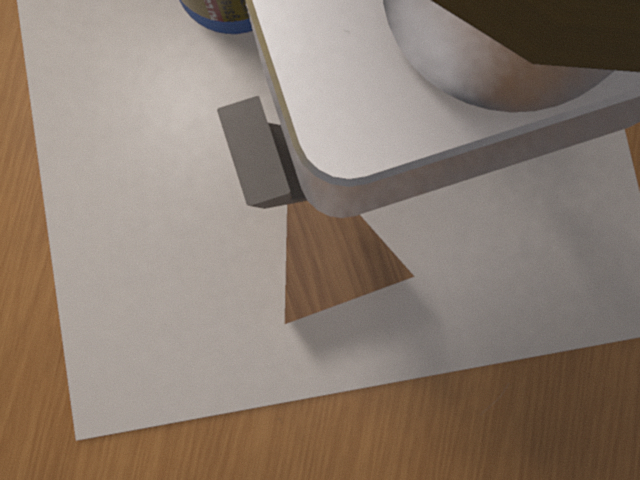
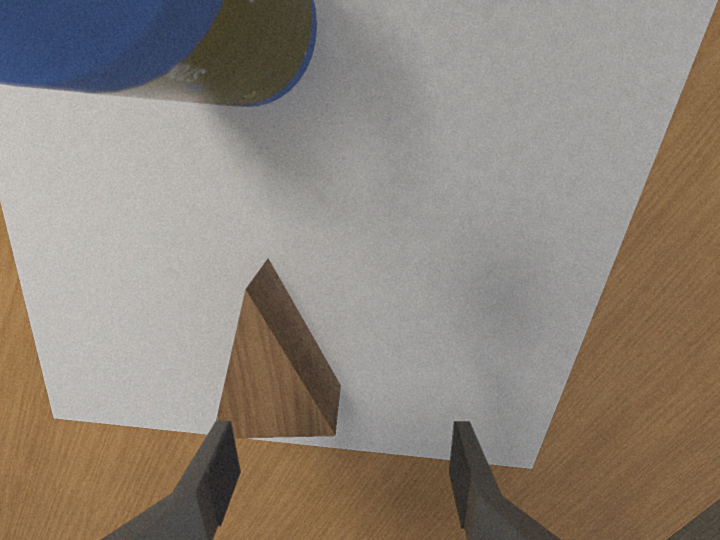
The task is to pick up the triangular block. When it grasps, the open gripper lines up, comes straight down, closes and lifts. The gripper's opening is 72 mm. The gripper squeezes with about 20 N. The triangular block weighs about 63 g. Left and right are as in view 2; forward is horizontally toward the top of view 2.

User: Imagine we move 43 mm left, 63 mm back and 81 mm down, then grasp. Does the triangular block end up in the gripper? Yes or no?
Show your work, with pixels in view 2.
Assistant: Open fingertips: [222, 415] and [341, 415]
Their height above the table: 9 mm
Way in: clear.
Between the pads: nothing. They close 2 mm to the side of it.
Answer: No
